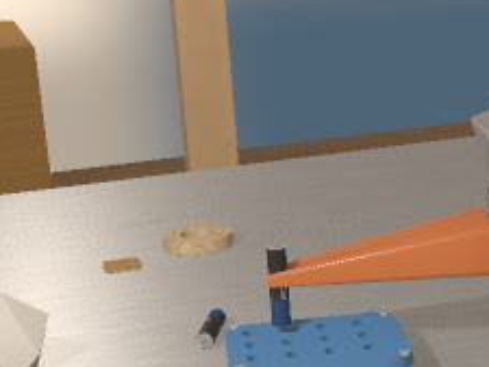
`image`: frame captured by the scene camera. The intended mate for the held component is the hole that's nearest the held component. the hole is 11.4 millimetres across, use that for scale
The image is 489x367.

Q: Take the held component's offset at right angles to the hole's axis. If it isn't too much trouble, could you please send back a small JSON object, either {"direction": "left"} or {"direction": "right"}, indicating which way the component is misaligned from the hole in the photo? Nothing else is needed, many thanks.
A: {"direction": "left"}
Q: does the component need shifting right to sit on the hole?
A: yes
